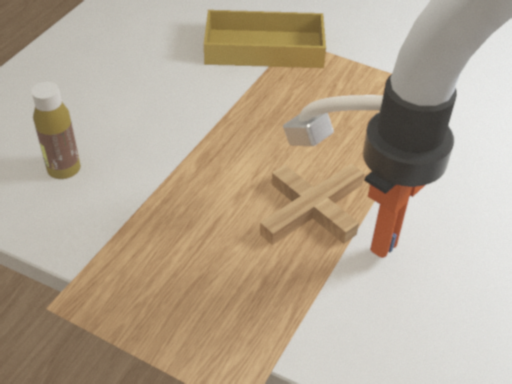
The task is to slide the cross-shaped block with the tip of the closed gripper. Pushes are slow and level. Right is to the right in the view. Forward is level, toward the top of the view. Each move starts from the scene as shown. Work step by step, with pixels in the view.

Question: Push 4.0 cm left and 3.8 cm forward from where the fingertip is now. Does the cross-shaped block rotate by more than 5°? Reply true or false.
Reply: Center of mass: (313, 202)
Path: (383, 247) to (341, 219)
The line of the push goes through the center of mass.
That leaves almost no lever to turn it.
Answer: false

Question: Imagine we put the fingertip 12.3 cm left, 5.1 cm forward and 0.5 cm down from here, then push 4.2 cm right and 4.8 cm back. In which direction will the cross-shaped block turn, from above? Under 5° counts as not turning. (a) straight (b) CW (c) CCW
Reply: Center of mass: (313, 202)
Path: (263, 212) to (304, 247)
Looking along the push, its line passes 4.9 cm right of the center of mass.
Pushing on the right turns it counterclockwise.
Answer: c
